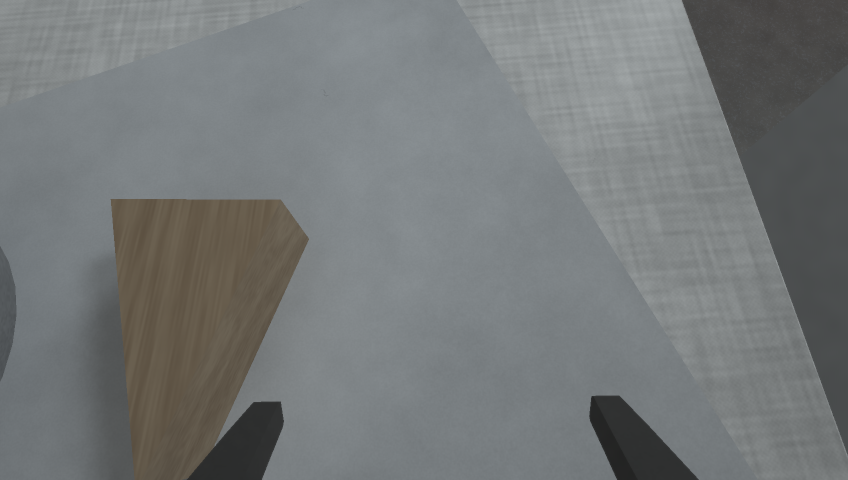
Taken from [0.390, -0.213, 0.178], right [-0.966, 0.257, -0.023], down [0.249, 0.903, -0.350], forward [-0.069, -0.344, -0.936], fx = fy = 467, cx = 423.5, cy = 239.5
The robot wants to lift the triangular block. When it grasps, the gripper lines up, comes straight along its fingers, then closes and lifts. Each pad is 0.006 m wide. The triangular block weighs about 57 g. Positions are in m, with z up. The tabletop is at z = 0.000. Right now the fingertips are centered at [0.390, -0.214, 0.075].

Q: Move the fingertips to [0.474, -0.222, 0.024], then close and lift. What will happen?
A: It's held firmly, and lifts cleanly.

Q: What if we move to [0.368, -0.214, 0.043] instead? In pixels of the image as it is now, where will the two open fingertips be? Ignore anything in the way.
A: [396, 390] and [629, 386]

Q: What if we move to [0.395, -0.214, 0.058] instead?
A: [283, 417] and [549, 412]

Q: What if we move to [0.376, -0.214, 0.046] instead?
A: [365, 398] and [604, 394]
